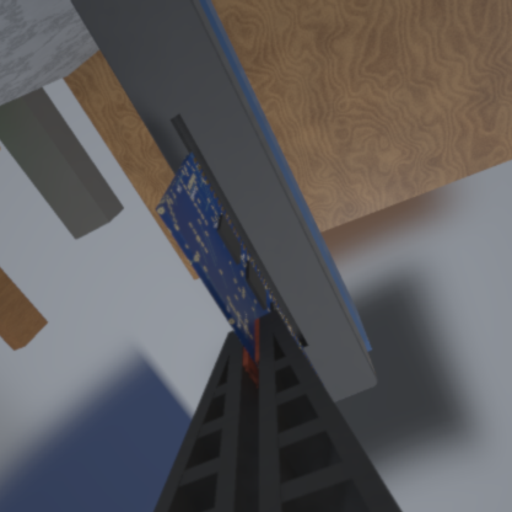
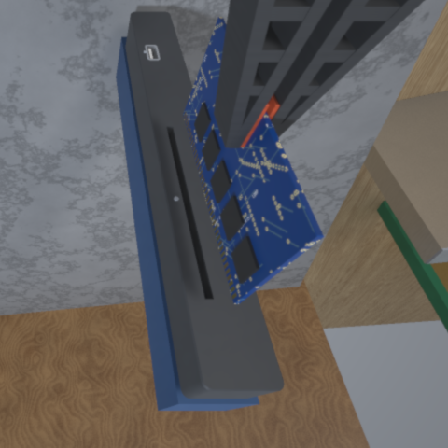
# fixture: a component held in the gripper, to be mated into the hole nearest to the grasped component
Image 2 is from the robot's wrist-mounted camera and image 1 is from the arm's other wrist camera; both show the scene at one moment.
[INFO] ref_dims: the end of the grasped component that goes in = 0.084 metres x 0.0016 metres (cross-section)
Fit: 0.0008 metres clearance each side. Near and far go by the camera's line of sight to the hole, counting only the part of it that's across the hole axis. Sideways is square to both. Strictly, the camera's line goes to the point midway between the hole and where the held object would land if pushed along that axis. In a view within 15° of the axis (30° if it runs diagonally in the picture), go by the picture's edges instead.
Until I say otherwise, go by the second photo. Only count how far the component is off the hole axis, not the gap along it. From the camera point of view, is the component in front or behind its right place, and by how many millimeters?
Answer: In front, 5.3 mm
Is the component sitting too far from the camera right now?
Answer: No
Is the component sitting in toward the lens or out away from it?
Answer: in
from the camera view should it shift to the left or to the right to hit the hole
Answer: to the left
